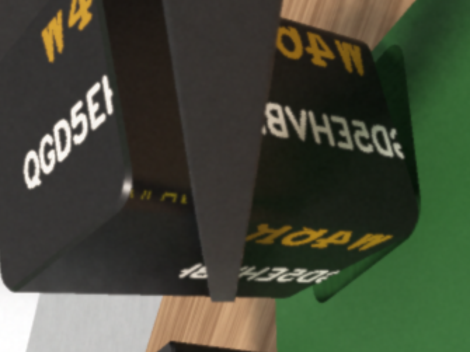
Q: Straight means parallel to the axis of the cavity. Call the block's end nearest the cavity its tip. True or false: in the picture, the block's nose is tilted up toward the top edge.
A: True
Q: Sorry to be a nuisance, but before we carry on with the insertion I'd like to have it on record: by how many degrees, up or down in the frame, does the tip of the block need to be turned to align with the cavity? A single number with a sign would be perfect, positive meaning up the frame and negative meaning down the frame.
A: -2.3°
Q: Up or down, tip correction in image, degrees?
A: Down 2.3°
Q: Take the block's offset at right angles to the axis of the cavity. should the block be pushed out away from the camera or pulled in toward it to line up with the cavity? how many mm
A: pushed out away from the camera, 3 mm
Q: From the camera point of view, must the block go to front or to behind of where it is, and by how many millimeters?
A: To behind, 3 mm
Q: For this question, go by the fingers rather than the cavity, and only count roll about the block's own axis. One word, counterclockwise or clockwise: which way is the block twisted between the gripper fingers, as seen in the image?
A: counterclockwise
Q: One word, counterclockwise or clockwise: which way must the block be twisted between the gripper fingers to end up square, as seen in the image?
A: clockwise
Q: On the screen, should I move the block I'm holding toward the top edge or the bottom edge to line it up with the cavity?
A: top
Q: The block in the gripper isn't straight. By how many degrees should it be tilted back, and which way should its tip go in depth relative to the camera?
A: 20.0°, tip toward the camera
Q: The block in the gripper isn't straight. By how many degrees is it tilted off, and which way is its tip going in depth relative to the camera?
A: 20.0°, tip away from the camera
